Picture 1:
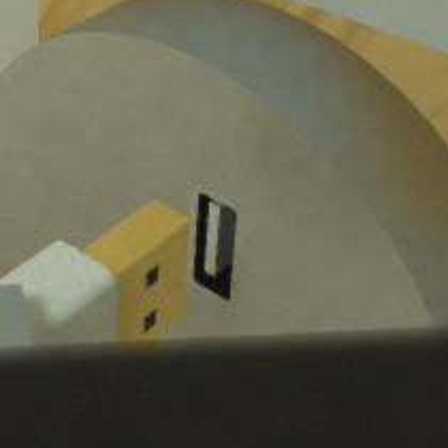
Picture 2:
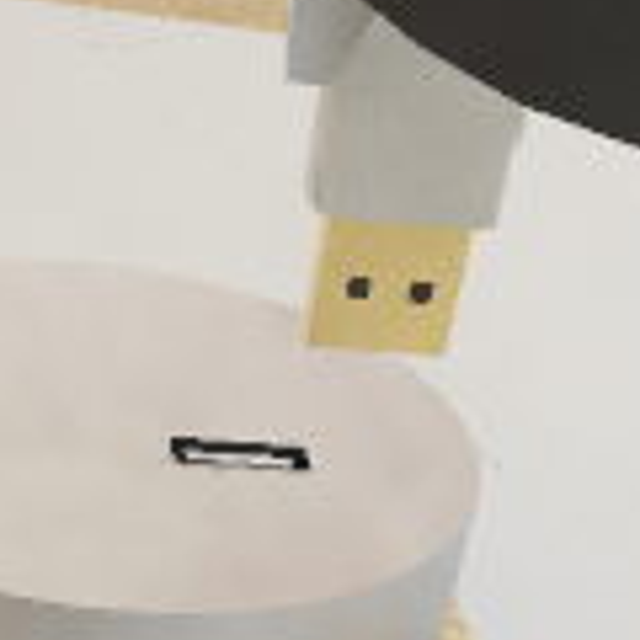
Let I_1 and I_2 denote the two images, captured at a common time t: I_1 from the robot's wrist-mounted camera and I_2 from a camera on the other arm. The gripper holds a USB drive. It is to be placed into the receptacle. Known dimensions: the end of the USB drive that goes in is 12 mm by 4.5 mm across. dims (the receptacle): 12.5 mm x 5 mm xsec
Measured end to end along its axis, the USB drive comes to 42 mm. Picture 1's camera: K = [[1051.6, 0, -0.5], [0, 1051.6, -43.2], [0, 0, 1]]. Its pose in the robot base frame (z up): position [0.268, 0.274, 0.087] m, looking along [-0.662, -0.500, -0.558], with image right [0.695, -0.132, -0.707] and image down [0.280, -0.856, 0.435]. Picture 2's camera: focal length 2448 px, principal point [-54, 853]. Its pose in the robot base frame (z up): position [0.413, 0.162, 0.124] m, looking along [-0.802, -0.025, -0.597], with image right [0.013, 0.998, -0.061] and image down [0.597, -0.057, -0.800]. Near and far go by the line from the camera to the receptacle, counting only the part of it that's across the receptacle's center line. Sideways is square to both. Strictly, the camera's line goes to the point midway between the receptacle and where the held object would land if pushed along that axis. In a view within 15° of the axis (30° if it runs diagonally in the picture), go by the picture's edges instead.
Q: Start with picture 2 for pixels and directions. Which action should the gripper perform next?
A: Shift the USB drive 9 mm left and 2 mm farther from the camera. Then guide it straight in.
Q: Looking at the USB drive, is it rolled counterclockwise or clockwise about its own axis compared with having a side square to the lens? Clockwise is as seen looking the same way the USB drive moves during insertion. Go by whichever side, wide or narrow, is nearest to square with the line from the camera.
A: Counterclockwise
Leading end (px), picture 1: [169, 257]
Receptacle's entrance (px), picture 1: [214, 246]
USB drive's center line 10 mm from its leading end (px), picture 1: [101, 310]
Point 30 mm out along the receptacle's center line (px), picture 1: [23, 399]
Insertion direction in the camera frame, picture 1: [0.72, -0.30, 0.63]
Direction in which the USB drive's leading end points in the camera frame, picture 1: [0.72, -0.30, 0.63]
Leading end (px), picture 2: [372, 341]
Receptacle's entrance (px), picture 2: [240, 454]
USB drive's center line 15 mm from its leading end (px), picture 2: [407, 172]
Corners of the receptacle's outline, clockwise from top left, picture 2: [168, 436], [305, 447], [312, 473], [173, 462]
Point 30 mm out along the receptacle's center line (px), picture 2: [299, 129]
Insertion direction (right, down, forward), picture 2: [-0.09, 0.80, 0.59]
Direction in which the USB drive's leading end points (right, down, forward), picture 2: [-0.09, 0.80, 0.59]
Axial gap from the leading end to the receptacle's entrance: 13 mm
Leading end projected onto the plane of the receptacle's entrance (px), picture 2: [342, 481]
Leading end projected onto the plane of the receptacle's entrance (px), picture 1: [248, 196]
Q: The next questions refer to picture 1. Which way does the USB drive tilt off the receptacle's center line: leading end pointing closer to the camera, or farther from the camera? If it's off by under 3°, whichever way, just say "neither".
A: neither
